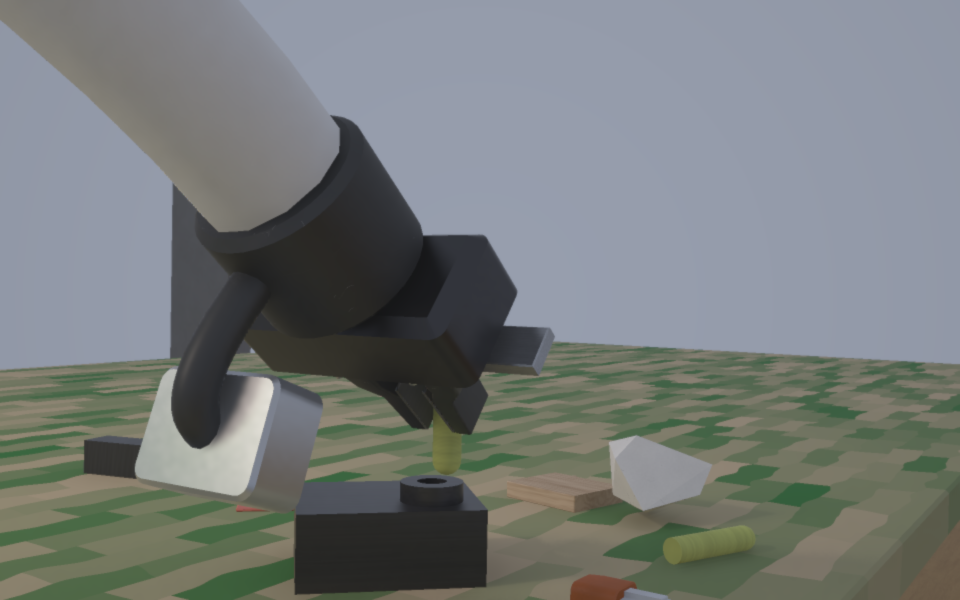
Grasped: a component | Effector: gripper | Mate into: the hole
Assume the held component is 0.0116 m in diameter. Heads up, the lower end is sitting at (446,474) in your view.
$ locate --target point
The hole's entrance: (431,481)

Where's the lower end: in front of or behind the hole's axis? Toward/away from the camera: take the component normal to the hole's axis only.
In front

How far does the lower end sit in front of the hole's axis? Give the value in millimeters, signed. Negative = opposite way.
16.5

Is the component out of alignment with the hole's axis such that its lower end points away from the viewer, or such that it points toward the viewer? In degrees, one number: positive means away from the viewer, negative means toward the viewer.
0

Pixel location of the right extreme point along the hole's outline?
(447,481)

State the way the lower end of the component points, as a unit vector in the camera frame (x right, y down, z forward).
[-0.02, 1.00, 0.02]

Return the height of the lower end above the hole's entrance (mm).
6.1 mm

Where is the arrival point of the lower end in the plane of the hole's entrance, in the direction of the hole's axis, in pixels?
(446,489)

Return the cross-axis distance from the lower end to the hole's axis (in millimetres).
17.6 mm
